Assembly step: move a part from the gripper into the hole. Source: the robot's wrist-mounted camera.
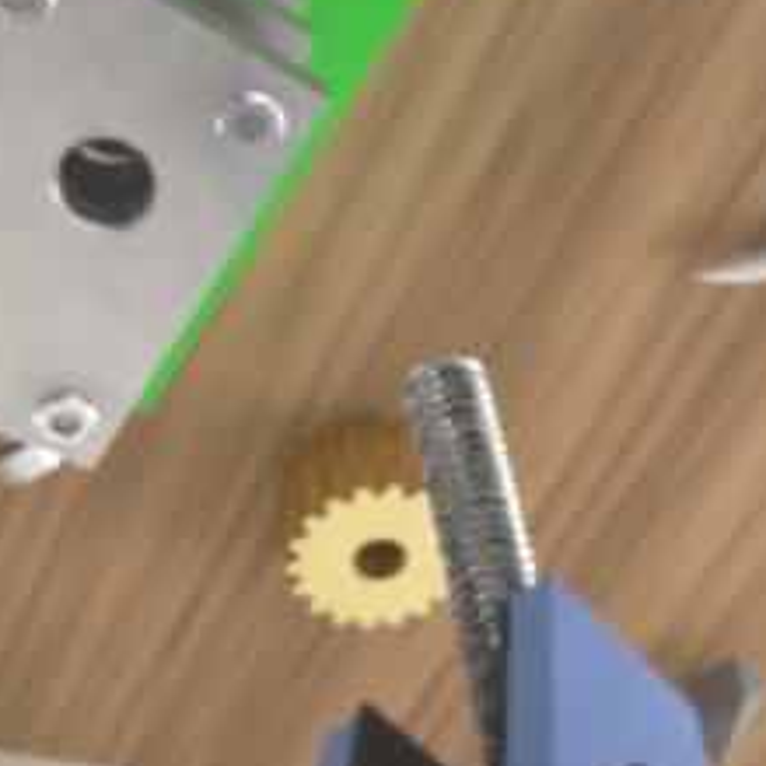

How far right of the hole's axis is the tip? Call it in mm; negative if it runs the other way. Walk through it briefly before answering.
Tip at (444, 379), hole at (105, 185)
Gap along the axis ≈ 16.5 mm
Pushed straight in, it lands at (420, 294)
Its miss has a component of 299.5 px right
Scale that way ≈ 10.15 px/mm
Offset = 299.5 / 10.15 = 29.5 mm
So: 29.5
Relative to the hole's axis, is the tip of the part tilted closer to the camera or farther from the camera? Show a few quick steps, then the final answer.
If it were straight, the part would be seen about 34° from end-on
It's seen about 56° from end-on
Its rear end leans 56 - 34 = 22° farther from the camera, so its tip points closer to the camera
So: closer
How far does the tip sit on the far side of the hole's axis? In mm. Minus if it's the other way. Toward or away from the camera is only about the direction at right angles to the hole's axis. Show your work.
Tip at (444, 379), hole at (105, 185)
Gap along the axis ≈ 16.5 mm
Pushed straight in, it lands at (420, 294)
Its miss has a component of 135.4 px farther from the camera
Scale that way ≈ 9.0 px/mm
Offset = 135.4 / 9.0 = 15.0 mm
So: 15.0
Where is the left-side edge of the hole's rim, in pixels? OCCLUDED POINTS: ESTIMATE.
(56, 189)
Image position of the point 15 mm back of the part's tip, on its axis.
(475, 513)
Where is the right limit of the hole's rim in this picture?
(154, 181)
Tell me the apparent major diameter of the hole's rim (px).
100
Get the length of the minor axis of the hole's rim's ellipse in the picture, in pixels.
86
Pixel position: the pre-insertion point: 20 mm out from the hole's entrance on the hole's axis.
(95, 288)
